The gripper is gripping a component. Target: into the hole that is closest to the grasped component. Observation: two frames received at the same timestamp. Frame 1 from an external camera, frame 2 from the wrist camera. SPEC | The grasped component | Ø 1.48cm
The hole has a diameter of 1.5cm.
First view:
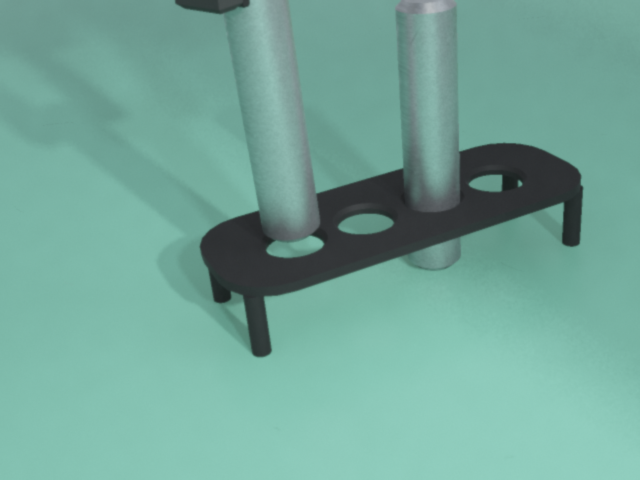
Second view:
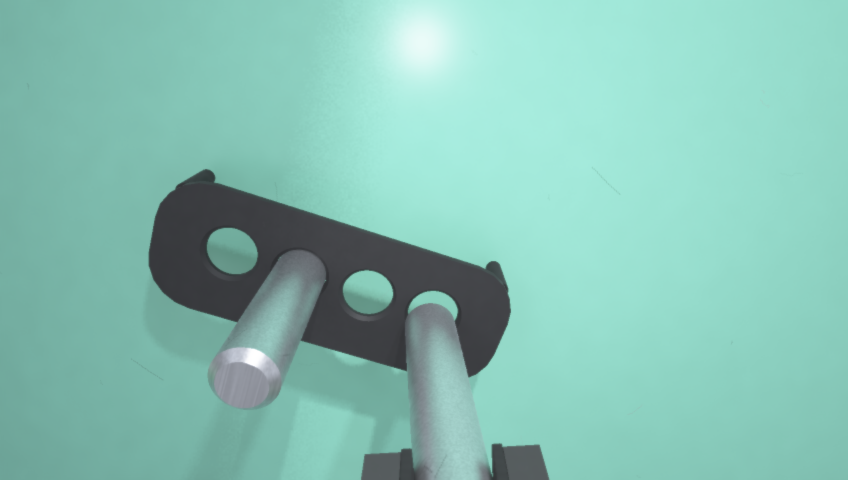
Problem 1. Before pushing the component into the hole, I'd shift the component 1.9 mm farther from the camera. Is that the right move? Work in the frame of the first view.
No. That move goes the wrong way. Tilt the component's back end 3° farther from the camera, pivoting on its leading end. Move the component 1.9 mm closer to the camera. Then slide it straight in.
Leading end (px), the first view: (292, 231)
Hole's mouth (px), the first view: (294, 240)
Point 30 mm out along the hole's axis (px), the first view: (280, 130)
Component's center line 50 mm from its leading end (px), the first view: (261, 43)
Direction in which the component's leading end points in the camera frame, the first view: [0.12, 0.84, 0.53]
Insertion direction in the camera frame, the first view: [0.09, 0.87, 0.48]
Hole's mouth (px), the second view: (432, 315)
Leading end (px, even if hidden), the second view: (429, 322)
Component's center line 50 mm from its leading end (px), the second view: (446, 434)
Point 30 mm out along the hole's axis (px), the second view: (435, 372)
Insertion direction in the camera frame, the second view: [0.00, -0.34, 0.94]
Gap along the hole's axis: 1.6 mm
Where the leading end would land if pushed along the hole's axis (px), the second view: (429, 320)
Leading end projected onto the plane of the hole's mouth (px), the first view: (293, 236)
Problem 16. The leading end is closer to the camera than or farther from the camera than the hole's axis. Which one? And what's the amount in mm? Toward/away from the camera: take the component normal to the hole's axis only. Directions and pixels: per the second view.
Farther, 1.6 mm
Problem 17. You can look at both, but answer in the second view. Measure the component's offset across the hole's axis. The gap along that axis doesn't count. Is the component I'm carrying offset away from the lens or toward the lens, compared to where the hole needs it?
It's offset away from the lens.
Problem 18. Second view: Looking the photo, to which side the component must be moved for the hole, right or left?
Right
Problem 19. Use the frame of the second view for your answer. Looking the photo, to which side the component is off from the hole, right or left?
Left
